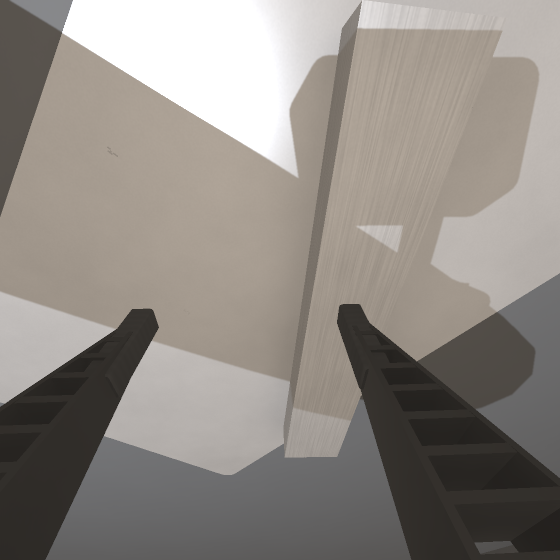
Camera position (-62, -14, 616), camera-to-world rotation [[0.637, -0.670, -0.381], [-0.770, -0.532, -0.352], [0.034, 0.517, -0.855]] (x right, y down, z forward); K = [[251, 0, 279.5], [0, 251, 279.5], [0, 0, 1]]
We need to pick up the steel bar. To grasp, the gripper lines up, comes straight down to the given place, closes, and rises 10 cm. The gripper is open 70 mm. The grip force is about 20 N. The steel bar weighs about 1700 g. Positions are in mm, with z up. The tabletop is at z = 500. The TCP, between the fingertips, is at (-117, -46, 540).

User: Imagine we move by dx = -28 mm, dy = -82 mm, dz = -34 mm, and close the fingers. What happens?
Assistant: It swings in the fingers, since they grip too far from its center of mass.

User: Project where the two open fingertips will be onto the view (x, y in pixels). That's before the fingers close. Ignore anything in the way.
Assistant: (274, 370) and (379, 367)

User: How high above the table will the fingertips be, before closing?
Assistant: 6 mm

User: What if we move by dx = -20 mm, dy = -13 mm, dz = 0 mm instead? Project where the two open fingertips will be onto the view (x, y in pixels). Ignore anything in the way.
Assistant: (164, 361) and (324, 357)

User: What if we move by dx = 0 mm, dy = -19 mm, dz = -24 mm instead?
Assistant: (212, 305) and (353, 302)

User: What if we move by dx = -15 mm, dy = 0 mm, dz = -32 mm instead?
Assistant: (167, 296) and (302, 293)

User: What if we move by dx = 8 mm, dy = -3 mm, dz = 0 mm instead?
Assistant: (174, 308) and (358, 304)

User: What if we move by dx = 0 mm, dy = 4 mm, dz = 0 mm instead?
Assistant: (146, 313) and (330, 309)

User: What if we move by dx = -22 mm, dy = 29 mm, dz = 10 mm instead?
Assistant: (38, 336) and (242, 331)

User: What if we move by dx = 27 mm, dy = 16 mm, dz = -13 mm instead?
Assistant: (162, 228) and (353, 225)
